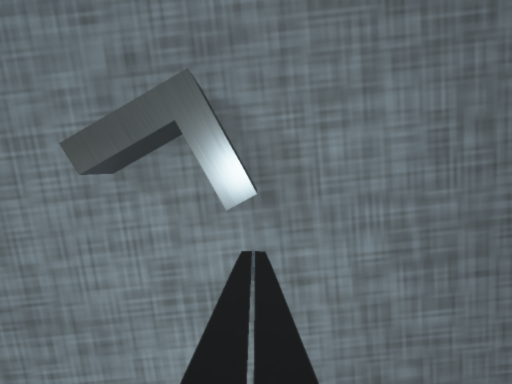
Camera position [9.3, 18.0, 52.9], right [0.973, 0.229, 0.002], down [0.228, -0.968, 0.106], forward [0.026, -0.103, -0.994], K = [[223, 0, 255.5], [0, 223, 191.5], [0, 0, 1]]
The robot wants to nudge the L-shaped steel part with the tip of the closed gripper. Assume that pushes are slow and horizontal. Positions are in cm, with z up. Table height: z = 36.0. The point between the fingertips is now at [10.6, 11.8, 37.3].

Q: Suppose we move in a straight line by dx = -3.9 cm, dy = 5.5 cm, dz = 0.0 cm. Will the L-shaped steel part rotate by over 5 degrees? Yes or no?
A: Yes

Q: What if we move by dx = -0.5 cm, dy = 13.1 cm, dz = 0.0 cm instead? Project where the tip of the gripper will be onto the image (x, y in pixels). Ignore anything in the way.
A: [290, 69]

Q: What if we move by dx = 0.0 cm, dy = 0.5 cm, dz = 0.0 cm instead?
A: [255, 249]

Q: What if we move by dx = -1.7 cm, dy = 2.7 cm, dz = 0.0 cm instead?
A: [238, 216]

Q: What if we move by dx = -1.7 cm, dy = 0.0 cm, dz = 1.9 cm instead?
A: [226, 261]

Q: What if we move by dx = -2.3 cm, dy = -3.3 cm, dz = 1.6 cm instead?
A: [208, 304]

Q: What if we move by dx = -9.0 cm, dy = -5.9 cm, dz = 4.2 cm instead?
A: [70, 350]

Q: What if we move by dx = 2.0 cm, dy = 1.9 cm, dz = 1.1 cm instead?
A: [289, 243]
